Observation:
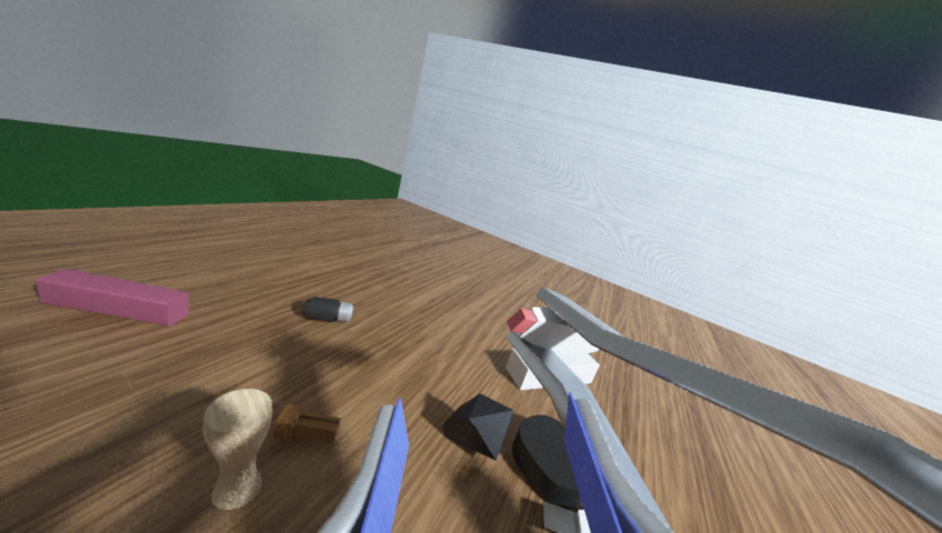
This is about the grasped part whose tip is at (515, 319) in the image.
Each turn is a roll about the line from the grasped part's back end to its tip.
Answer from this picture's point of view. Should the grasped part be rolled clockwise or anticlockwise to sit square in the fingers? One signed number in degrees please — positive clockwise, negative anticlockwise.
-17
